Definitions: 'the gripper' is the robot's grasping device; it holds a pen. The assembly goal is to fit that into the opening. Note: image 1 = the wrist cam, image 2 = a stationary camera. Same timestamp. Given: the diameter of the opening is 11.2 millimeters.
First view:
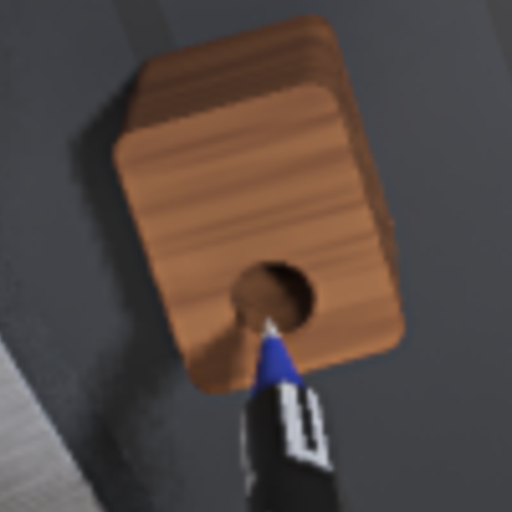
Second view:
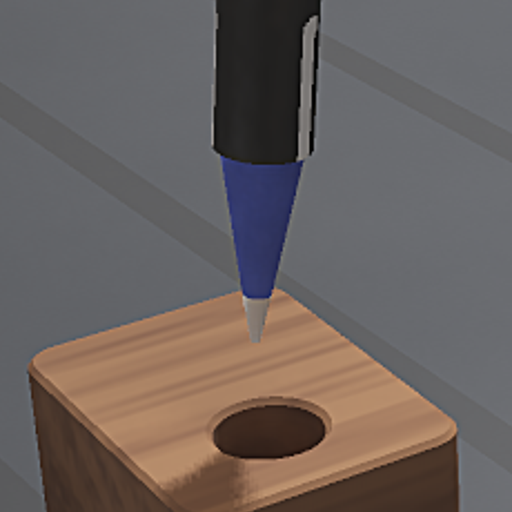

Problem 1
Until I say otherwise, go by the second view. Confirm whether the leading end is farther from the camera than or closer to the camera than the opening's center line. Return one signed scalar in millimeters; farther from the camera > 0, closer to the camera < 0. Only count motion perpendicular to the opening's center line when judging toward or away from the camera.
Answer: 2
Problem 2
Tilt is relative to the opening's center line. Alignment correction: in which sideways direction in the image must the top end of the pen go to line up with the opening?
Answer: Left
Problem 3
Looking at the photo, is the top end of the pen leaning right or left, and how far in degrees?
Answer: Right, 6°
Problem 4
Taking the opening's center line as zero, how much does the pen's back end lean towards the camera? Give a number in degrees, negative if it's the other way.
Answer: -1
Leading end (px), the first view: (268,323)
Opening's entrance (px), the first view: (272,302)
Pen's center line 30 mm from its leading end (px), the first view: (288,472)
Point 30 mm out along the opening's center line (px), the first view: (264,441)
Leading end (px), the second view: (255,340)
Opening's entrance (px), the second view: (268,427)
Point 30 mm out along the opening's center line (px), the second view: (247,148)
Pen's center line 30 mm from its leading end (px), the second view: (266,50)
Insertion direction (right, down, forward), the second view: [0.02, 0.88, 0.48]
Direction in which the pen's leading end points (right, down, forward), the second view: [-0.08, 0.89, 0.44]
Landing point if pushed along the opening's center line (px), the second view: (261,418)
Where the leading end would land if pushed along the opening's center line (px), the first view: (270,288)
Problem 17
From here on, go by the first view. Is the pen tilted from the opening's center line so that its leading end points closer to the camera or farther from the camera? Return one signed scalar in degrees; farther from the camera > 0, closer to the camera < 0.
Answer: 1
